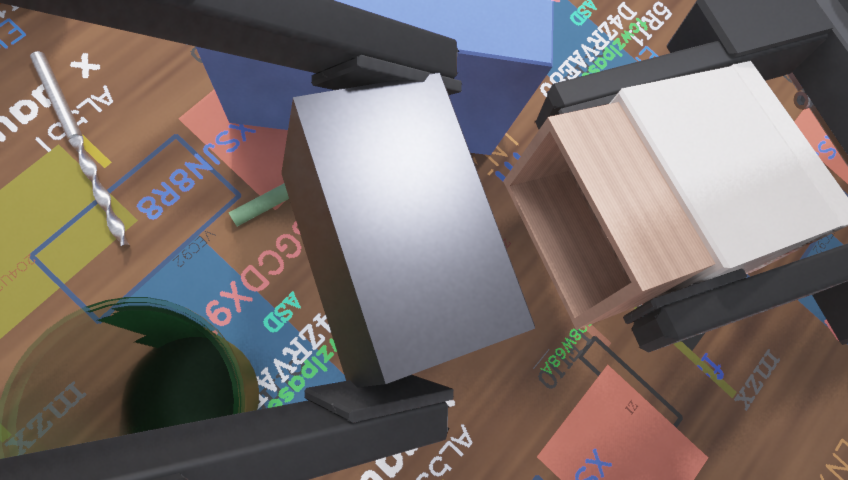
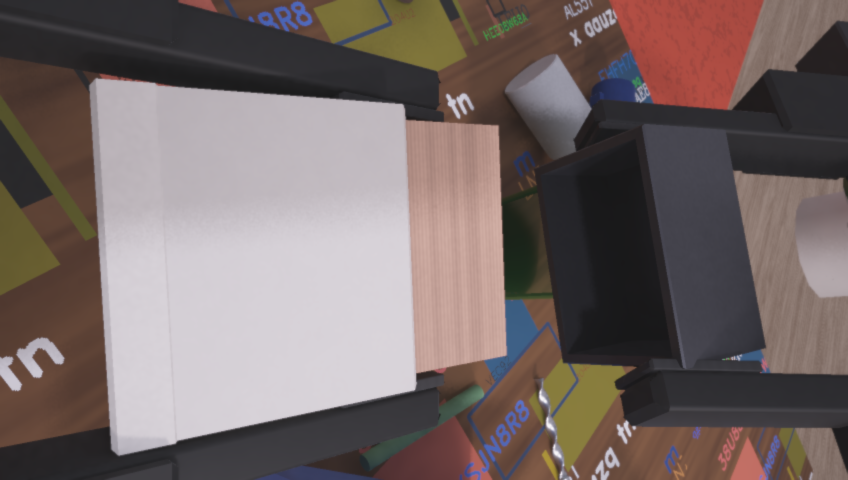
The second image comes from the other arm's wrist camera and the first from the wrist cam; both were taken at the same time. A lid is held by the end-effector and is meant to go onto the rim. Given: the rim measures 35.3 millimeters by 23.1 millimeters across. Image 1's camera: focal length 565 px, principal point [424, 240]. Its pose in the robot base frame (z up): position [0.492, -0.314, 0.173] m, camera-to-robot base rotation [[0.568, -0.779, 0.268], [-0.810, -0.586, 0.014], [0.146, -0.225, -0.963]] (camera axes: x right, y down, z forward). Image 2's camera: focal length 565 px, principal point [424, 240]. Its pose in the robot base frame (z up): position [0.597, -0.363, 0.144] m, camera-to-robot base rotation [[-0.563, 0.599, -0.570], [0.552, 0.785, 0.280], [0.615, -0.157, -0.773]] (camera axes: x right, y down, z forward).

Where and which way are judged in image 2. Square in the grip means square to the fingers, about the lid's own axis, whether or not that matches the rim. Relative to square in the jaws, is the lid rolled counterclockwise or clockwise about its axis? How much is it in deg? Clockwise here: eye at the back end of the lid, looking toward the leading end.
17° counterclockwise
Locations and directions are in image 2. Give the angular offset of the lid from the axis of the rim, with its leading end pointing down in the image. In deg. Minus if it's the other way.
0
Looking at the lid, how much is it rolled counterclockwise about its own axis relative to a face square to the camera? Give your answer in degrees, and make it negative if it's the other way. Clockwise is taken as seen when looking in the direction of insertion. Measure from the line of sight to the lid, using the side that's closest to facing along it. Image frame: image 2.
-4
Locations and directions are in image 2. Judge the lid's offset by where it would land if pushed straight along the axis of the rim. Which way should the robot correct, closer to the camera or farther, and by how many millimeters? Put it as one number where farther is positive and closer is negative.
+7.7 mm
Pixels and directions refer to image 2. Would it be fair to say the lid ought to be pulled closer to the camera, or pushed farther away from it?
pushed
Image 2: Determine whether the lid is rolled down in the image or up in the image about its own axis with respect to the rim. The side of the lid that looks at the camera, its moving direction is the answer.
up
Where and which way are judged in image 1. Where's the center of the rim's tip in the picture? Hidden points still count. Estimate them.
[562, 228]
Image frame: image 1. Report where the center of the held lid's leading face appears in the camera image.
[454, 223]
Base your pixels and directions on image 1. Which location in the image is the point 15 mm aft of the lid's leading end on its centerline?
[369, 246]
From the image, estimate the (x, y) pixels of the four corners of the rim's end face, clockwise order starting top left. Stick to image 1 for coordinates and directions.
[548, 117], [642, 291], [576, 329], [503, 181]
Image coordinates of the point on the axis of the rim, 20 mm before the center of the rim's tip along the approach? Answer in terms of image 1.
[471, 255]
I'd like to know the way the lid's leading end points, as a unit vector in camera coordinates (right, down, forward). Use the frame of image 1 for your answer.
[0.90, -0.25, 0.36]
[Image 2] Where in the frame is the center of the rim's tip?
[460, 240]
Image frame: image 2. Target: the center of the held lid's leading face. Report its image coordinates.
[598, 255]
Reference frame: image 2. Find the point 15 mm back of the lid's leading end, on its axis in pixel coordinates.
[653, 250]
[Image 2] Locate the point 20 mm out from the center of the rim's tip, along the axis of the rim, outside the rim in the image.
[548, 234]
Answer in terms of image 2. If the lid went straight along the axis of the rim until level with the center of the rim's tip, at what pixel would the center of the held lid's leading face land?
[489, 265]
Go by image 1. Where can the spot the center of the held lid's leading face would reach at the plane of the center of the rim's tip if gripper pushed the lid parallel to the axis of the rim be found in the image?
[573, 190]
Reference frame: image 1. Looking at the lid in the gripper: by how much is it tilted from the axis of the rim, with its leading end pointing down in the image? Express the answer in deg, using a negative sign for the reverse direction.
0
